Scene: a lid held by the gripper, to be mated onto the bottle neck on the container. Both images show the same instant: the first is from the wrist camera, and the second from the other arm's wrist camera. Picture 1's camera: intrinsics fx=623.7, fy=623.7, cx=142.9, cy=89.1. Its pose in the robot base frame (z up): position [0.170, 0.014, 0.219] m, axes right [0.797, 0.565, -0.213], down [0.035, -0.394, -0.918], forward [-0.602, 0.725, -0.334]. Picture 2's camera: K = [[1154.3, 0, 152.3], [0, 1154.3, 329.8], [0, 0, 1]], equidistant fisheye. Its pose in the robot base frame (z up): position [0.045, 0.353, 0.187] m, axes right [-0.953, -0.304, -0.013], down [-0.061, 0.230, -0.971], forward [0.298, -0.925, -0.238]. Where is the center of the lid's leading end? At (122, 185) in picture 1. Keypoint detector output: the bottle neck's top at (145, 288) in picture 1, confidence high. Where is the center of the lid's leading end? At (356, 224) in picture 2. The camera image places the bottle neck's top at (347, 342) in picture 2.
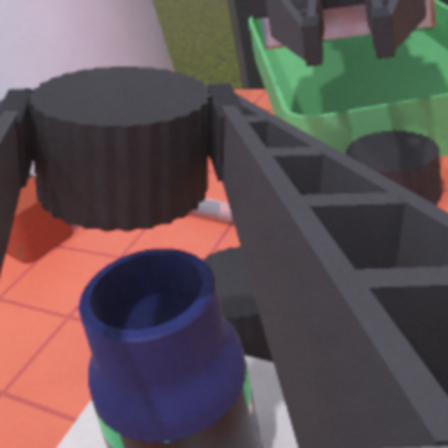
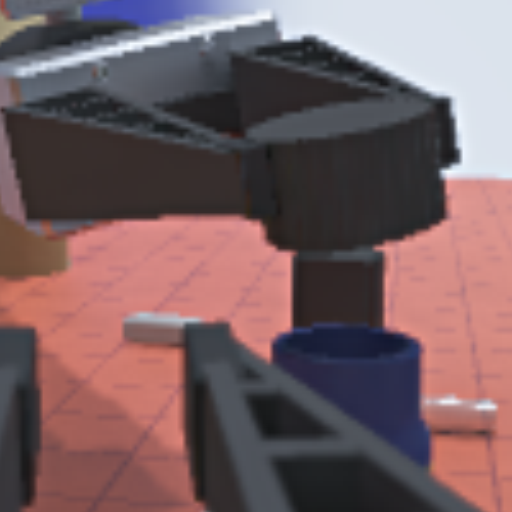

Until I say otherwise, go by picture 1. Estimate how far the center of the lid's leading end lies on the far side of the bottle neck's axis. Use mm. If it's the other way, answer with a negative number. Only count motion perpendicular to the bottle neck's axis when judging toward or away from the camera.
3.5
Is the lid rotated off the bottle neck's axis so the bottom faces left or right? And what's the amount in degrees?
left, 12 deg
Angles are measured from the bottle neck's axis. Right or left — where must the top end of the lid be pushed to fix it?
It must be pushed to the left.
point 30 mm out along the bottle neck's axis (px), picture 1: (117, 182)
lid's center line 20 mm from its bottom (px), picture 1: (120, 106)
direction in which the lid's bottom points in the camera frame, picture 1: [0.01, 0.95, 0.33]
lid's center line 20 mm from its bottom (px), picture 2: (341, 133)
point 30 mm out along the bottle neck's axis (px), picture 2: (350, 208)
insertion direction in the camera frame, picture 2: [0.01, 0.97, 0.24]
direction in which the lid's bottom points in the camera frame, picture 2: [0.20, 0.93, 0.31]
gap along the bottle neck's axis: 27.0 mm
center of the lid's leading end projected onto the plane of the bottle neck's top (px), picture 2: (353, 345)
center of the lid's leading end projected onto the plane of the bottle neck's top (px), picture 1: (146, 279)
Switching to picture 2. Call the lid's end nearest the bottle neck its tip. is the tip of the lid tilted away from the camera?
yes
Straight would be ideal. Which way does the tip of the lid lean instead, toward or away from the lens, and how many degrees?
Away from the lens, 6°
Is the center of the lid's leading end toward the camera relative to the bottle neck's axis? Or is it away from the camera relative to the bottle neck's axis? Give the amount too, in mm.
toward, 3.2 mm
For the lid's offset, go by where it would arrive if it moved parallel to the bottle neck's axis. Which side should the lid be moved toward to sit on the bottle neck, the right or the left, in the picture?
left
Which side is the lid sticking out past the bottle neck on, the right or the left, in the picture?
right
